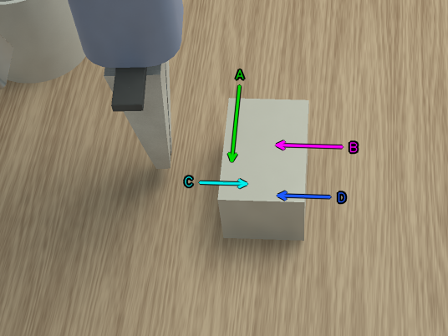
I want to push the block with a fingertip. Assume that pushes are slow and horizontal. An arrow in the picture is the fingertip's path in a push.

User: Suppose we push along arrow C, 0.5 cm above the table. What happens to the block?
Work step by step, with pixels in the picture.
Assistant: The push goes from (200, 182) to (245, 183).
In the picture, it goes mostly right.
The center of mass is at (266, 168). Projected to the push's height, it's at (267, 184).
The push's line passes through the center of mass.
Pushing right, through the center of mass, slides it with almost no turn.
Answer: It slides along with almost no turn.
